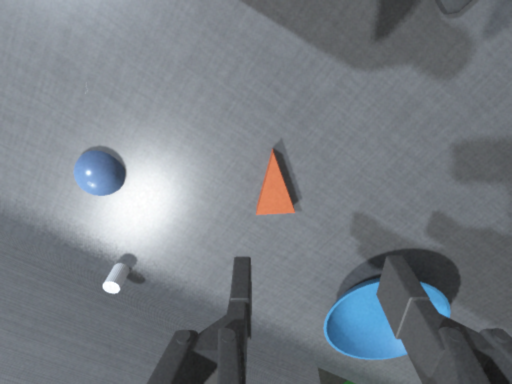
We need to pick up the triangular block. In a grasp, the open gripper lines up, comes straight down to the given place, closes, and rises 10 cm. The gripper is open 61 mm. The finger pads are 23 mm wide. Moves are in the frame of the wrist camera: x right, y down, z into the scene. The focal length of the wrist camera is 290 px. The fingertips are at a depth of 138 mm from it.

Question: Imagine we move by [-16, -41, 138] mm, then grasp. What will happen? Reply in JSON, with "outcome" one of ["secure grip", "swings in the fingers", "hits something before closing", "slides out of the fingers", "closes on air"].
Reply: {"outcome": "secure grip"}
